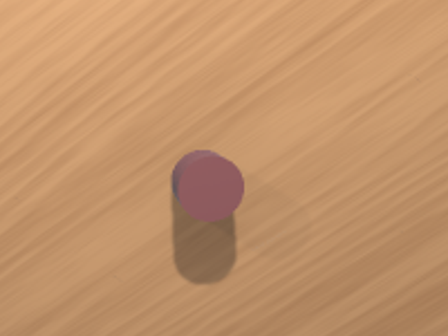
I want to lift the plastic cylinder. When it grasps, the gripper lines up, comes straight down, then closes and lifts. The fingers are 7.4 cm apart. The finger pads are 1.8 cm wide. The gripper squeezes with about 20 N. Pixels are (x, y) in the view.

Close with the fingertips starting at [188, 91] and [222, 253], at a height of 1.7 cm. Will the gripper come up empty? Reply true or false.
false
